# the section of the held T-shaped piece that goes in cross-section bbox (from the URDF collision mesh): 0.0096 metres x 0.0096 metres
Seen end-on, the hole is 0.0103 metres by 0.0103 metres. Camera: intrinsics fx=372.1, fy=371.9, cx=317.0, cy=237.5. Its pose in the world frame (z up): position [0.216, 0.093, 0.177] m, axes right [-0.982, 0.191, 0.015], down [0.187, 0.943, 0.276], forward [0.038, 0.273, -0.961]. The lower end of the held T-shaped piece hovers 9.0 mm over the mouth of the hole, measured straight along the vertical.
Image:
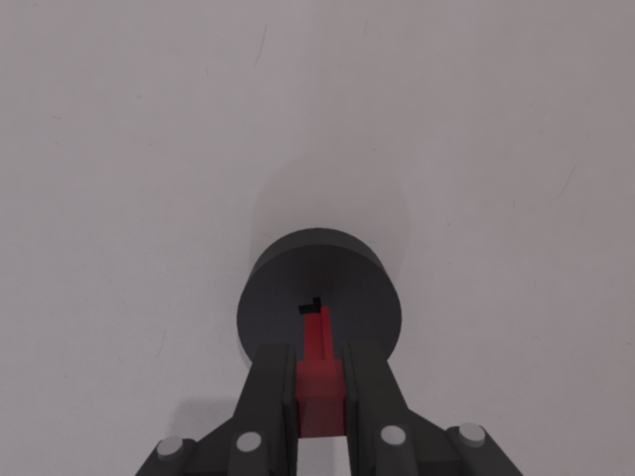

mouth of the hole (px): (310, 308)
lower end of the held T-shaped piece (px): (316, 317)
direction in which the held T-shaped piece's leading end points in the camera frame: [-0.02, -0.26, 0.97]
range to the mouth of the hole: 16.7 cm
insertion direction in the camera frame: [-0.02, -0.28, 0.96]
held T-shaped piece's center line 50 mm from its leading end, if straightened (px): (319, 401)
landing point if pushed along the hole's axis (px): (316, 307)

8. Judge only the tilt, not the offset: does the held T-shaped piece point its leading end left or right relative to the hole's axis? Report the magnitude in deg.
left, 1°

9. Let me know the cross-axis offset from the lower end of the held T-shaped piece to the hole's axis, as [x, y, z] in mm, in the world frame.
[2.8, 0.0, 0.0]

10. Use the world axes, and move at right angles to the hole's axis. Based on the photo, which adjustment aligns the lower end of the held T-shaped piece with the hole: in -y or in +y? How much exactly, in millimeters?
0.0 mm

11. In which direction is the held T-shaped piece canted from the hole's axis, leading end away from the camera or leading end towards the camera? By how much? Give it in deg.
away, 1°

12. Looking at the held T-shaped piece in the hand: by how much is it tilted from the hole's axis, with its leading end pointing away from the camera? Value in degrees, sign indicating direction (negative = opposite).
+1

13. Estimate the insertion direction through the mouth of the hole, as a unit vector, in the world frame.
[0.00, 0.00, -1.00]

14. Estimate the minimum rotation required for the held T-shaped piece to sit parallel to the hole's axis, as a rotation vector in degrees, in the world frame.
[-1, 1, 0]

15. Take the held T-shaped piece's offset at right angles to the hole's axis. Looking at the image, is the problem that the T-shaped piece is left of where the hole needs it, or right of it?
It's right of it.

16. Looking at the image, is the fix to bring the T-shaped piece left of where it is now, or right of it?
The fix is to bring it left.

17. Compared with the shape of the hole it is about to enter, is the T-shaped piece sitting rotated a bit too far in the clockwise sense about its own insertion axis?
Yes

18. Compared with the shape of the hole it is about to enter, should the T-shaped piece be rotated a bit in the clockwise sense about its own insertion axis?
No
